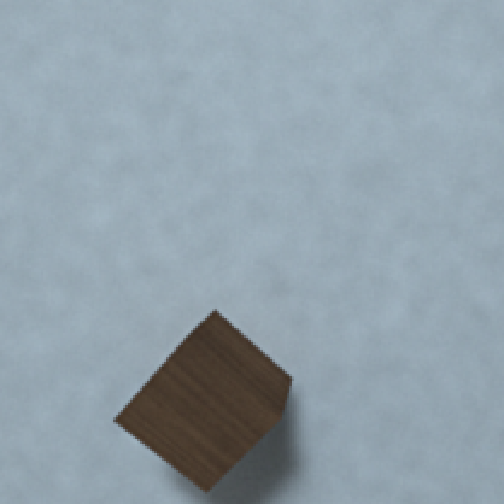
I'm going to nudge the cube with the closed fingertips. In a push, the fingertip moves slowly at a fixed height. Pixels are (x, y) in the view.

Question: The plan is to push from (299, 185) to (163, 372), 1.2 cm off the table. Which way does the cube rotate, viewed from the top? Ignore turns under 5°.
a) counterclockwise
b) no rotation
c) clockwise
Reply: a
